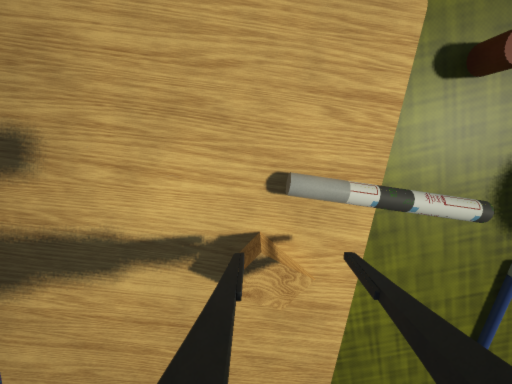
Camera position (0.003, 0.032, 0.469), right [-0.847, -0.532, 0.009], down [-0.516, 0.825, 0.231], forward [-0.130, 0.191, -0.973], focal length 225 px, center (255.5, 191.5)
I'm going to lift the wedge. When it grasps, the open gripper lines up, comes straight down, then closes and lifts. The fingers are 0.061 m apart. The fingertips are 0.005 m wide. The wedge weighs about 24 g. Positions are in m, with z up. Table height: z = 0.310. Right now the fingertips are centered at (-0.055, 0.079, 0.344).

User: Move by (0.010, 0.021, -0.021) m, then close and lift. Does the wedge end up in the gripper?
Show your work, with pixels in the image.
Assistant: Open fingertips: (218, 257) and (303, 257)
Their height above the table: 0.013 m
Way in: clear.
The fingers overlap it by 0.020 m from their tips.
They meet a corner or a slope.
That's too steep for friction to hold.
Answer: No

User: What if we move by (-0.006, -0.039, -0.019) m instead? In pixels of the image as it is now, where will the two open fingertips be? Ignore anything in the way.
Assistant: (284, 200) and (375, 200)

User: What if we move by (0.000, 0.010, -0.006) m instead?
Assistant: (237, 263) and (330, 262)

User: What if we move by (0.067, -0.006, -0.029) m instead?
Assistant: (168, 182) and (255, 181)

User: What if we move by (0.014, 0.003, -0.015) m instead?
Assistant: (225, 238) and (315, 237)

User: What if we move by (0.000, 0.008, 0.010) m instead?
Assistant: (236, 275) and (341, 275)

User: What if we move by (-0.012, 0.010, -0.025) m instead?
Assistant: (252, 257) and (335, 256)
